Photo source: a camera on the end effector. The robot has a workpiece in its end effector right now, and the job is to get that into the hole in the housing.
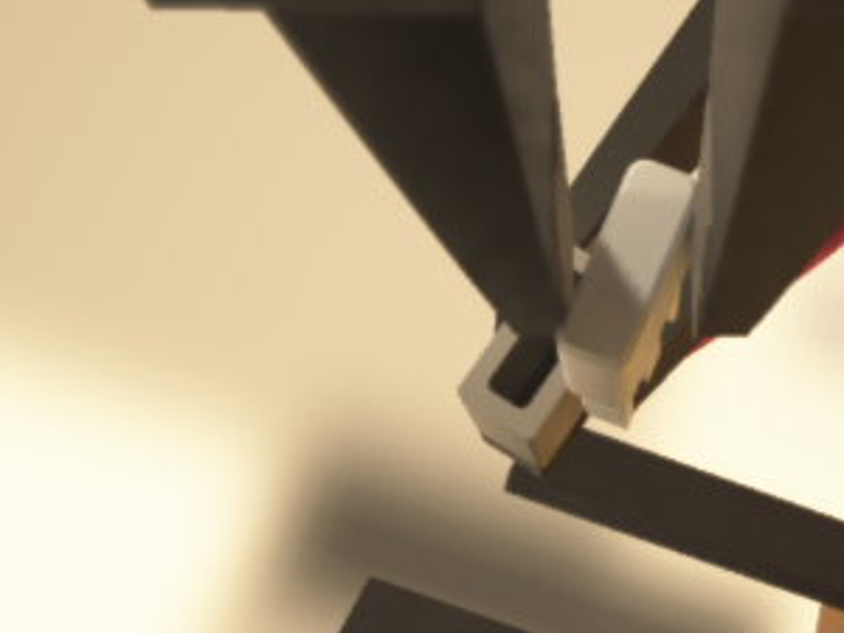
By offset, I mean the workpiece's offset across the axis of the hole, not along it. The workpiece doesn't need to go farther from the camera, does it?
Yes, it does.

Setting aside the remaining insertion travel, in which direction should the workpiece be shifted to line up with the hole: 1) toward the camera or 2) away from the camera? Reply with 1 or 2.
2

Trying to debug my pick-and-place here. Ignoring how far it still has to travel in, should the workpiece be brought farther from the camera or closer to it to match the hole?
Farther

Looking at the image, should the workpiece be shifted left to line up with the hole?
Yes

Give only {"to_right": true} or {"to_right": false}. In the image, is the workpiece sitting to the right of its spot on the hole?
{"to_right": true}

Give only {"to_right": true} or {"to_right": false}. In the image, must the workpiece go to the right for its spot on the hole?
{"to_right": false}

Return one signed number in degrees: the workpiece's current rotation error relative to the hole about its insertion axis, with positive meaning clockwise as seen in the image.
-11

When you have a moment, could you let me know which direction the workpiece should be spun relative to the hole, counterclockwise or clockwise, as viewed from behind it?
Clockwise

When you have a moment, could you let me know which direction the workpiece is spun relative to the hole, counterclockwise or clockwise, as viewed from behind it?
Counterclockwise

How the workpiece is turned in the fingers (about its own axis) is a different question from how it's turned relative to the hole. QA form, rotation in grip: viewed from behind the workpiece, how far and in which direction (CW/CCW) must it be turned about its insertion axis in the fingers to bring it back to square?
22° CCW

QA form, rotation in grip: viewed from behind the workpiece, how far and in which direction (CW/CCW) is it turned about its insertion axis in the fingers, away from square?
22° CW

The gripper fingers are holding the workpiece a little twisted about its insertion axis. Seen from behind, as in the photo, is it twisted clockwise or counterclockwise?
Clockwise
